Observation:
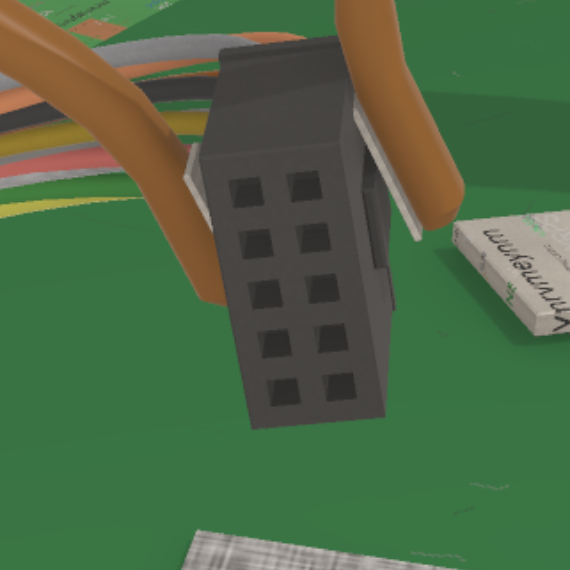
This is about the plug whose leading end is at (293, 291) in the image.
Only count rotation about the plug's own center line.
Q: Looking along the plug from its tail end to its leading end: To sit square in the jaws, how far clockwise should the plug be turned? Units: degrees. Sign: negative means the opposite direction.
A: 16.2

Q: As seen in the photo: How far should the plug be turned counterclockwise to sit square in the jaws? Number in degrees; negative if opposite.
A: 16.2

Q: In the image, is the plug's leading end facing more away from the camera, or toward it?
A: Toward
